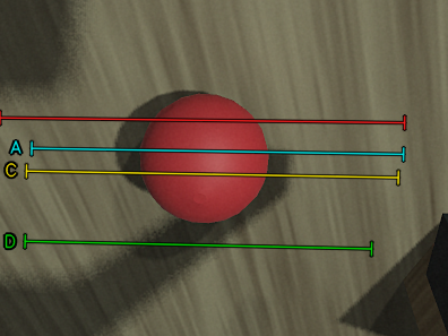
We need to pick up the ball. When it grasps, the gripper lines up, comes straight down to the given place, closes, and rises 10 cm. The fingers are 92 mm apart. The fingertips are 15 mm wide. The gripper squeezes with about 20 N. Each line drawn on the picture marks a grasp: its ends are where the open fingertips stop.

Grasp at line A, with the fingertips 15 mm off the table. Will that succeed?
Yes
